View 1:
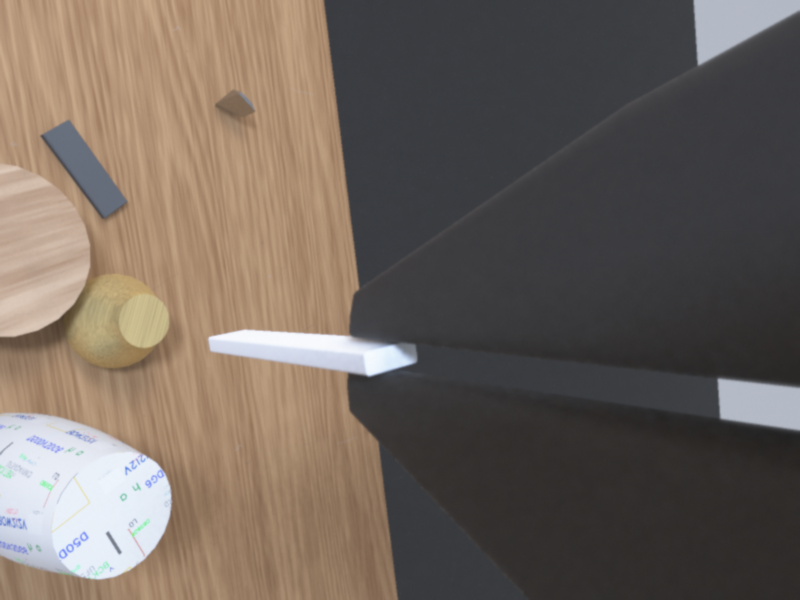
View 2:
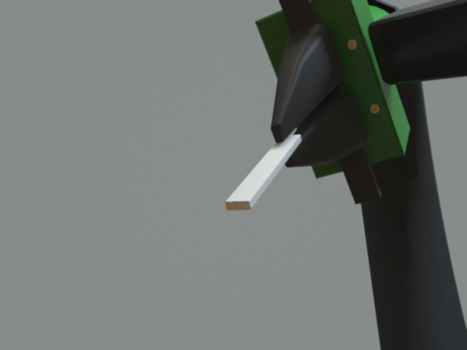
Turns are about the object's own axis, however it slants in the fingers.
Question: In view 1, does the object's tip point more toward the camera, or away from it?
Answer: Away
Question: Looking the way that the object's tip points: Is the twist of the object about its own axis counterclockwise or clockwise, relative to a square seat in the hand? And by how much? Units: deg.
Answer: Counterclockwise, 11.7°
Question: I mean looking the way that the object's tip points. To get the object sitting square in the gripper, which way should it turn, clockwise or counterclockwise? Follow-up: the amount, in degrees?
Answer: Clockwise, 11.7°
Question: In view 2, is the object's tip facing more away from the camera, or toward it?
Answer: Toward
